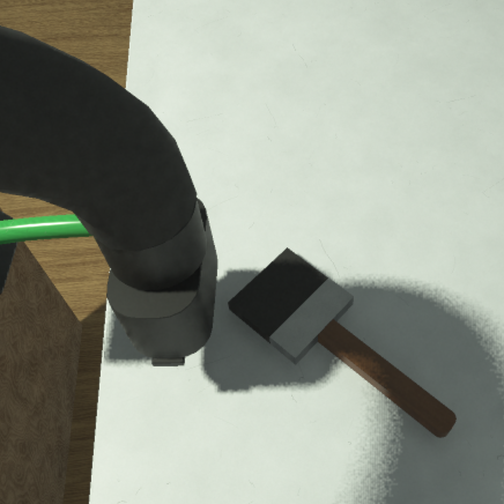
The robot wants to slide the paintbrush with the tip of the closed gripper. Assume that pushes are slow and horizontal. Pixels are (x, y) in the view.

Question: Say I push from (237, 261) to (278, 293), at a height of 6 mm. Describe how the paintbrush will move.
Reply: It slides along with almost no turn.
